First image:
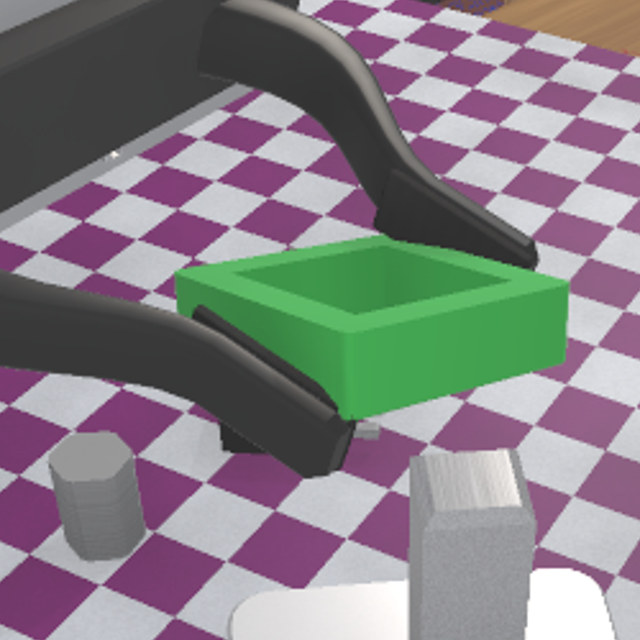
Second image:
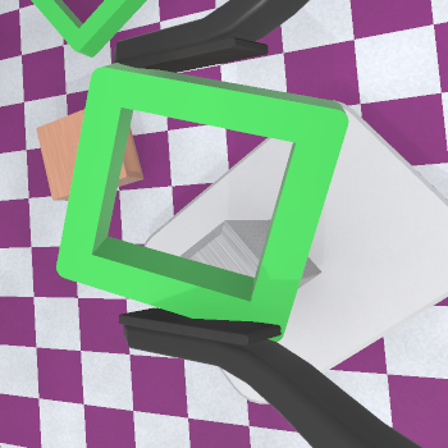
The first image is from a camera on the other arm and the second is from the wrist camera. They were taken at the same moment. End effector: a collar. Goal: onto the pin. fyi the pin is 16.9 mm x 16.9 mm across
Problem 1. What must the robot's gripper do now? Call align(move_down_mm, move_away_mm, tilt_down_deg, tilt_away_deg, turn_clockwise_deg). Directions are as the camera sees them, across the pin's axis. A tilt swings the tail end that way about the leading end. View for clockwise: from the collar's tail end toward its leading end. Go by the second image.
align(16.7, 7.6, -17, 9, 34)
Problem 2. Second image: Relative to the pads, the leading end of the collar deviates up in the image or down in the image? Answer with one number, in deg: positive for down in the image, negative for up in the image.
-13
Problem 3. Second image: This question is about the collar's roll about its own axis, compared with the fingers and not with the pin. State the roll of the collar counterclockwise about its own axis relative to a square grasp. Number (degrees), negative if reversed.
-17
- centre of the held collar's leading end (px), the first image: (372, 356)
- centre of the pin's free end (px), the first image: (472, 479)
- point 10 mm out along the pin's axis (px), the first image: (475, 427)
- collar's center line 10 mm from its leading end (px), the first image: (371, 279)
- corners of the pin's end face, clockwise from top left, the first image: (424, 454), (507, 449), (521, 505), (435, 511)
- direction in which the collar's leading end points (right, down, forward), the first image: [-0.02, 0.90, 0.43]
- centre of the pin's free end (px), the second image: (217, 277)
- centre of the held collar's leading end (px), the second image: (194, 187)
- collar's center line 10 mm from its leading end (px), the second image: (185, 203)
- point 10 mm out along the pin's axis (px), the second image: (201, 281)
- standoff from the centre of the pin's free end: 30.7 mm
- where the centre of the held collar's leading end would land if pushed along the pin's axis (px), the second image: (245, 193)
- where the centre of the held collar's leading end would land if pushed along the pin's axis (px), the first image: (374, 531)
